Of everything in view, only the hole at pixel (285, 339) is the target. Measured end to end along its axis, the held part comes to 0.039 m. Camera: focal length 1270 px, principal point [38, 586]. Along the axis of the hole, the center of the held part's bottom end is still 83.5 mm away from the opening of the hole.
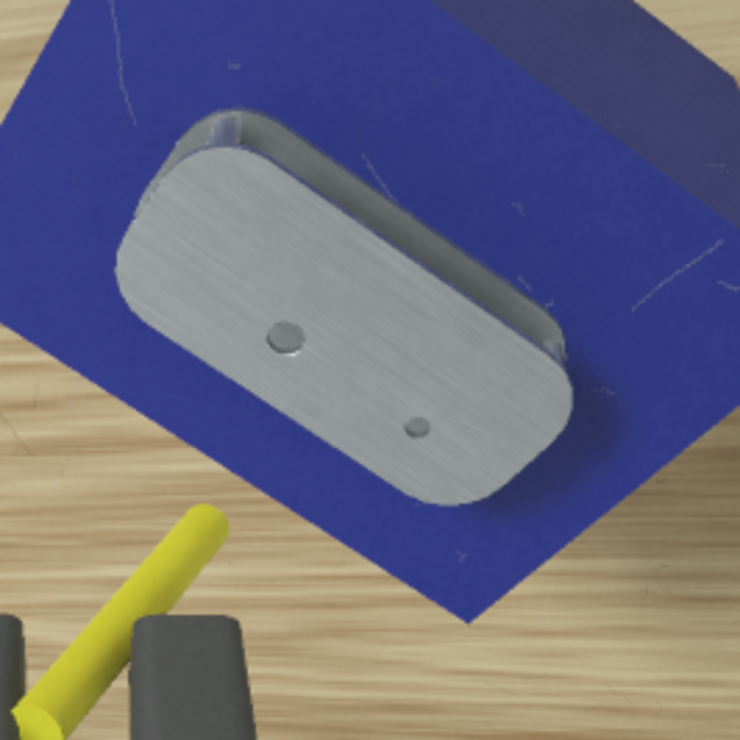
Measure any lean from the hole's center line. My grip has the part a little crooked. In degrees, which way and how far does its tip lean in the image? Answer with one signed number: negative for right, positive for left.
-15°
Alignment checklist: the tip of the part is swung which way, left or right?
right
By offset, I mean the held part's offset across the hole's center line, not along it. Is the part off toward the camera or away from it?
toward
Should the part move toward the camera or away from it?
away
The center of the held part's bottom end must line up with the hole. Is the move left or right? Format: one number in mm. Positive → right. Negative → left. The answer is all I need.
5
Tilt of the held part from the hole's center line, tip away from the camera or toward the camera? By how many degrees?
away, 6 deg
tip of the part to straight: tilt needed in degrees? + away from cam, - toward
-6°
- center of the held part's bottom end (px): [207, 525]
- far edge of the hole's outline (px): [282, 355]
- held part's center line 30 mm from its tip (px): [84, 672]
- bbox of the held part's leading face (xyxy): [184, 504, 229, 546]
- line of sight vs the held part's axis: 35 deg
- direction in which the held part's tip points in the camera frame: [0.47, -0.48, 0.74]
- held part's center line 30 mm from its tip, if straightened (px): [160, 722]
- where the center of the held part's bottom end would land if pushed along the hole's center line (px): [282, 210]
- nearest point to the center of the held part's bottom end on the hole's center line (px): [218, 678]
